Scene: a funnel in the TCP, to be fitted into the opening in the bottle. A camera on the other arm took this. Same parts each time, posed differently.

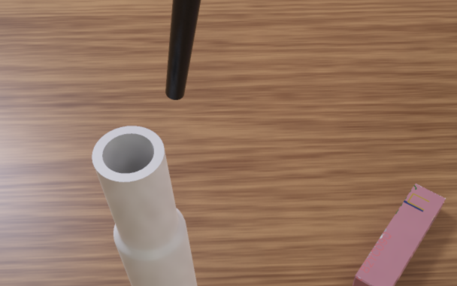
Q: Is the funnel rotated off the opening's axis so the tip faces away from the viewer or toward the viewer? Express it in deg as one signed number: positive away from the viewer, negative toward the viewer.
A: 11
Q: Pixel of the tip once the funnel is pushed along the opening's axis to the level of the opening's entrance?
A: (177, 110)

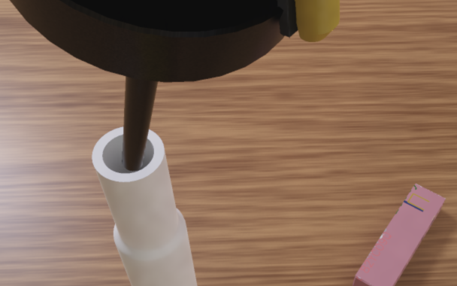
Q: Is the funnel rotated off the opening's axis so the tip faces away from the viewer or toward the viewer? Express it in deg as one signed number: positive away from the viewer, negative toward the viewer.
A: 17
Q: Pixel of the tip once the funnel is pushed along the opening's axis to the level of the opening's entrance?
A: (136, 175)

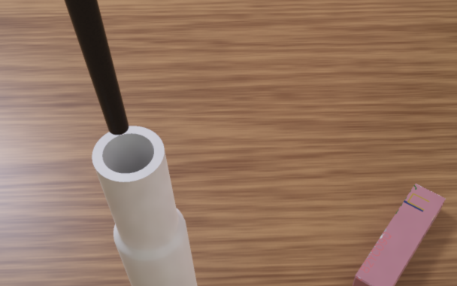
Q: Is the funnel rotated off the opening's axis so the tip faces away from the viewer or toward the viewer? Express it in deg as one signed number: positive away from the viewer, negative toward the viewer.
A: 0
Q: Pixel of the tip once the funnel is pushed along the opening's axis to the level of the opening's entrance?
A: (126, 154)

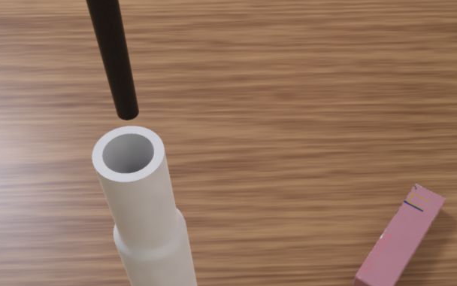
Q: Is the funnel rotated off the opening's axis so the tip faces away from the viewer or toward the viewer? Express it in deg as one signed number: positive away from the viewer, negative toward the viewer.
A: 1
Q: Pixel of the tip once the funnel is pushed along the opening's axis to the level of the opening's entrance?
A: (141, 165)

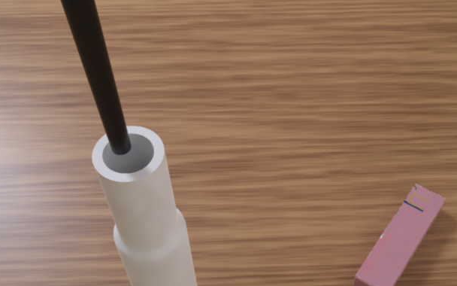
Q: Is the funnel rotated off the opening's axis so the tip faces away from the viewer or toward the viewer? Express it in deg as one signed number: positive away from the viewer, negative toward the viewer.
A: 0
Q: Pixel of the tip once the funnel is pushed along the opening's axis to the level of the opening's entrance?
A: (124, 157)
